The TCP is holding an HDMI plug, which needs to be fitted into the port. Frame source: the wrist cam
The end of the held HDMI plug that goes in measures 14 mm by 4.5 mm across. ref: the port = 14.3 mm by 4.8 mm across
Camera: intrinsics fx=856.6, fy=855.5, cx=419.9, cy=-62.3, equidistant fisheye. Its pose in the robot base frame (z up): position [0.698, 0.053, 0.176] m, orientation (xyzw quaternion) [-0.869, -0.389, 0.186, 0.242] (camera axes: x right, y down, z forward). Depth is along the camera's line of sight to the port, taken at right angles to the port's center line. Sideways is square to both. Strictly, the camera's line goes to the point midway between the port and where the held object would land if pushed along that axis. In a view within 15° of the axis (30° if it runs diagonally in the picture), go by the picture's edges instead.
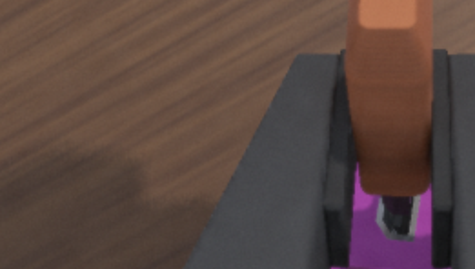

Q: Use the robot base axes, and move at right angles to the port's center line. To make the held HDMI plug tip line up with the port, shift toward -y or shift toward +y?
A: -y
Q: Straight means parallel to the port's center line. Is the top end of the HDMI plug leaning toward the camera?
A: No
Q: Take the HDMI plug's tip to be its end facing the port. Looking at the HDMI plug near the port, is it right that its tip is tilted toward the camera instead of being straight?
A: Yes
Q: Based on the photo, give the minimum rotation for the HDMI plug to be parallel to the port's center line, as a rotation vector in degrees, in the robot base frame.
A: [11, 1, 0]
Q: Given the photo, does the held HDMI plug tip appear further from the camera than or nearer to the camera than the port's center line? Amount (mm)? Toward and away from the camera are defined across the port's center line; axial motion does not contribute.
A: 0.3 mm further
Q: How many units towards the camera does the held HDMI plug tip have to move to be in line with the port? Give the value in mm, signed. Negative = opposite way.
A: 0.3
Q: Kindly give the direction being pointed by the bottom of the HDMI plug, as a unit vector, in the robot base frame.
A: [0.02, -0.19, -0.98]
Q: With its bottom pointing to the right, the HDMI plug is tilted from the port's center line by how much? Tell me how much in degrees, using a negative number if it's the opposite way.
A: -10.5
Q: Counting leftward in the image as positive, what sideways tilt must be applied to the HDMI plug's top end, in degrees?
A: 10.5°
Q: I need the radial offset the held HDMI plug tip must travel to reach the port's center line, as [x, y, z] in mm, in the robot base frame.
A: [0.1, -0.8, 0.0]
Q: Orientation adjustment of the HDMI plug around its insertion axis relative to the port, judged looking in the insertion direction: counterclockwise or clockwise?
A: clockwise
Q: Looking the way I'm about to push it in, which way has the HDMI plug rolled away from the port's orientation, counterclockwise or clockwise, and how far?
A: Counterclockwise, 8.7°.
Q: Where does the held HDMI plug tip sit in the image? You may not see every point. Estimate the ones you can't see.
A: (396, 176)
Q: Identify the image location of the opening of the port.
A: (400, 193)
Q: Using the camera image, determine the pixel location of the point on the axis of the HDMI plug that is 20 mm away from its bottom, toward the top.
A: (393, 113)
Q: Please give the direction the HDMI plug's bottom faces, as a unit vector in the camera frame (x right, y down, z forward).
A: [0.00, 0.68, 0.73]
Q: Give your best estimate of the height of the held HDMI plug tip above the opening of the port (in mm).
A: 7.2
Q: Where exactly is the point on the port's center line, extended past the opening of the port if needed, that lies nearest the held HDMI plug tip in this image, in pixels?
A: (393, 180)
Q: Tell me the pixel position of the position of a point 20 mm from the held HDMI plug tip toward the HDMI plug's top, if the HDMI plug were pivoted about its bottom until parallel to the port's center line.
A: (374, 131)
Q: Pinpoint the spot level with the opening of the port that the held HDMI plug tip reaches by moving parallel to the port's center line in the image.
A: (403, 190)
